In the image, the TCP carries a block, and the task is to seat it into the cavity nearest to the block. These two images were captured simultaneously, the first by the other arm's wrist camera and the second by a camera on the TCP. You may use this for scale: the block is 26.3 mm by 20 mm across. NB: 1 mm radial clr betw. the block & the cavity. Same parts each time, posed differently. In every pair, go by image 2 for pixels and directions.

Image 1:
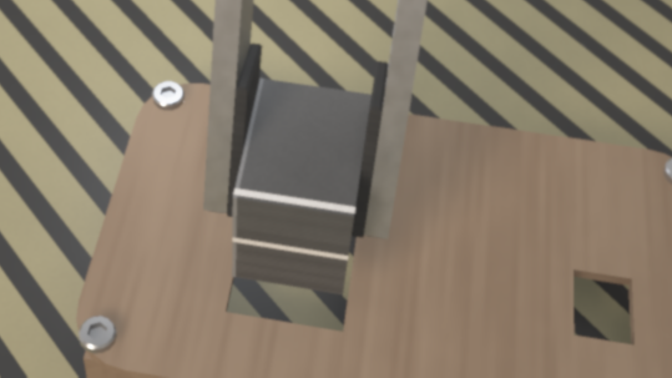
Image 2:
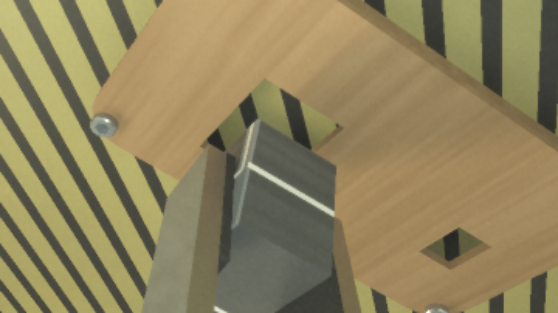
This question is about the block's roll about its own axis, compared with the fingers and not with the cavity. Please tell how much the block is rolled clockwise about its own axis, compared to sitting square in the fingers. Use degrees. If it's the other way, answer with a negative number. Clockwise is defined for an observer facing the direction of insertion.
0
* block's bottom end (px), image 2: (262, 174)
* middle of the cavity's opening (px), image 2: (269, 137)
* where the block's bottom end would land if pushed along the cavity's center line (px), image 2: (269, 137)

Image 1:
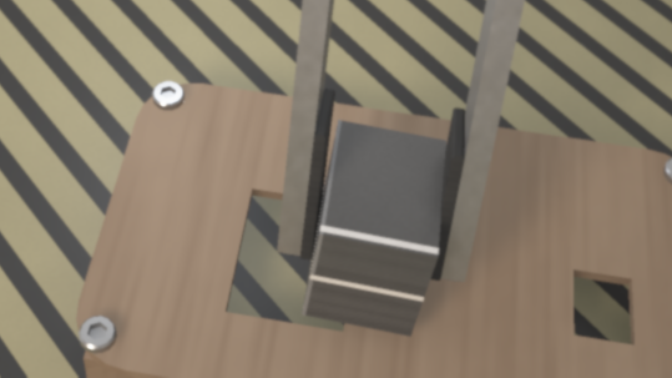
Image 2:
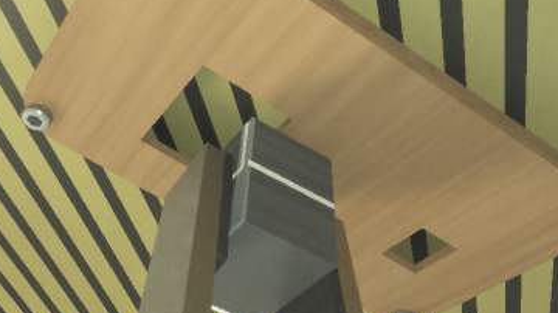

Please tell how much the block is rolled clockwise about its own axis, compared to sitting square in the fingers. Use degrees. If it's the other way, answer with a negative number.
0
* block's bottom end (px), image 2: (257, 173)
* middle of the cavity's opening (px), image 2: (213, 130)
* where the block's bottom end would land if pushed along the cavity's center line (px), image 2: (259, 163)
